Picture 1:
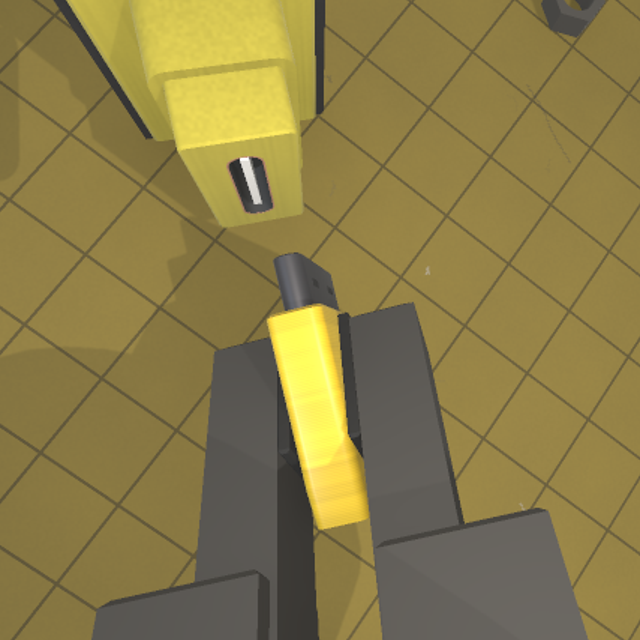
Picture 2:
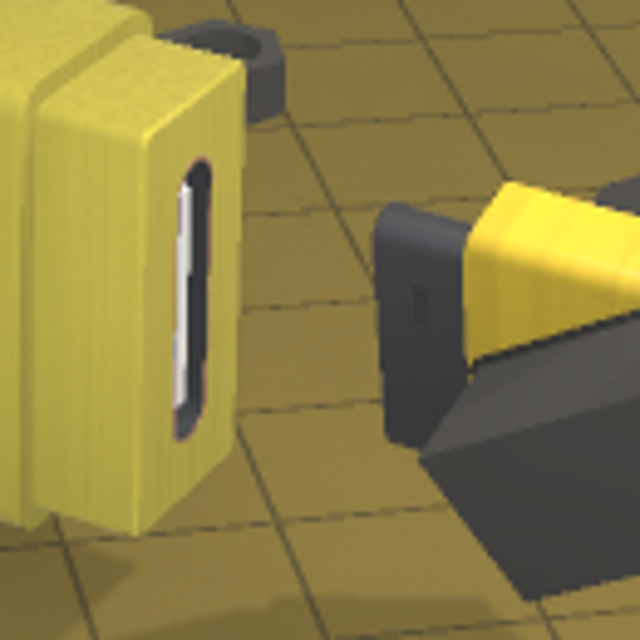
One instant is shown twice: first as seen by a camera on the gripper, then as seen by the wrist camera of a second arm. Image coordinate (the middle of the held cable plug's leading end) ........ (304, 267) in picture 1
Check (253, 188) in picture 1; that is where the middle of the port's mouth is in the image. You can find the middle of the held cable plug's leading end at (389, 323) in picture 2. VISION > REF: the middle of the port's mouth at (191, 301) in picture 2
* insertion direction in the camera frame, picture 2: [-0.90, -0.23, 0.38]
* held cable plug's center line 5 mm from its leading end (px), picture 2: (443, 339)
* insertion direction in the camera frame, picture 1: [-0.23, -0.97, 0.04]
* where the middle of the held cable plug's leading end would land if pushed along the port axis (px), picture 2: (224, 277)
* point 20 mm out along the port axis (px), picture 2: (406, 362)
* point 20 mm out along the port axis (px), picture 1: (277, 296)
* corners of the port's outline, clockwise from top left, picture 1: (225, 160), (261, 155), (274, 209), (246, 214)
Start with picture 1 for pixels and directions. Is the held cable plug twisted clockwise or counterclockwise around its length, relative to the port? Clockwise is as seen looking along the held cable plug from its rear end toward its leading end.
counterclockwise
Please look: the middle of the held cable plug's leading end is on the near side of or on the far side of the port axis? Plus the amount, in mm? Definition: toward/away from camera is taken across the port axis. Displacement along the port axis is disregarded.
0 mm
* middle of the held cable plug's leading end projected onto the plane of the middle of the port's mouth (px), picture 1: (285, 184)
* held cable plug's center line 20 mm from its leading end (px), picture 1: (329, 374)
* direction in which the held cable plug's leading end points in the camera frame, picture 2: [-0.90, -0.24, 0.37]
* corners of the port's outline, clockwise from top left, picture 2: (179, 176), (211, 150), (203, 420), (172, 449)
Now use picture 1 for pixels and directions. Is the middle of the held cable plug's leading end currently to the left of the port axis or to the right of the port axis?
right
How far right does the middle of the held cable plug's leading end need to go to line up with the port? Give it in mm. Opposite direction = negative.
-6
